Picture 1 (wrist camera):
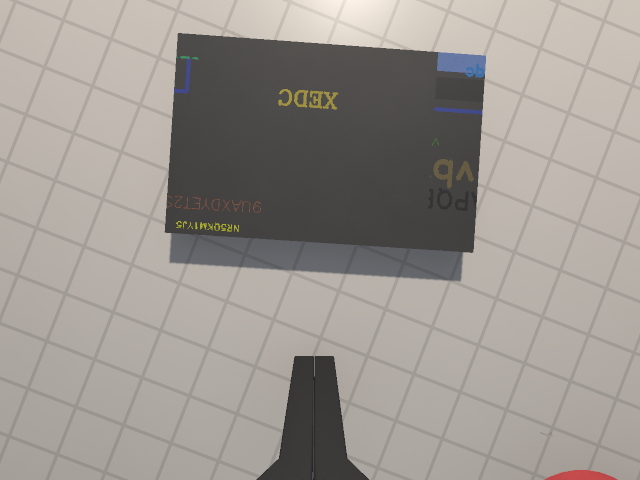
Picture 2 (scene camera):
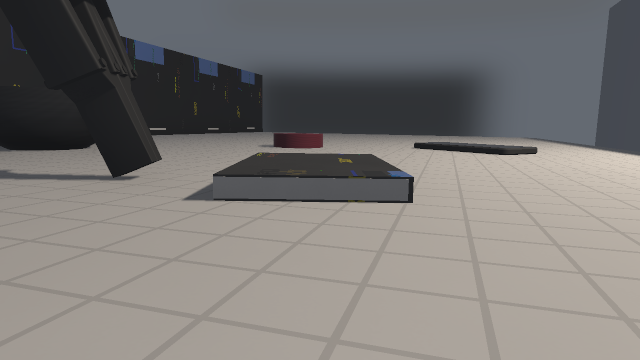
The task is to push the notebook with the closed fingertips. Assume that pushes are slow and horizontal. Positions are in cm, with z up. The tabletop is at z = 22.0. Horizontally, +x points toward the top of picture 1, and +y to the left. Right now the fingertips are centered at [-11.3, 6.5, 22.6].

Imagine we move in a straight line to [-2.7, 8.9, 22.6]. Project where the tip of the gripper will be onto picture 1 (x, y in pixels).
[259, 181]

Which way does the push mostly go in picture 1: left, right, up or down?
up

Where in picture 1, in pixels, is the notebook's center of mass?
[326, 147]

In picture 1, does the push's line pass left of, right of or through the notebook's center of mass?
Left of it

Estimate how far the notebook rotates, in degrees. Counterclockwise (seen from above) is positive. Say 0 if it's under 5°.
-21

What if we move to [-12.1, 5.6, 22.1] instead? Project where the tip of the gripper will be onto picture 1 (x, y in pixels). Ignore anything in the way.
[333, 392]

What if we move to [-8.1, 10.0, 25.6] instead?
[211, 322]
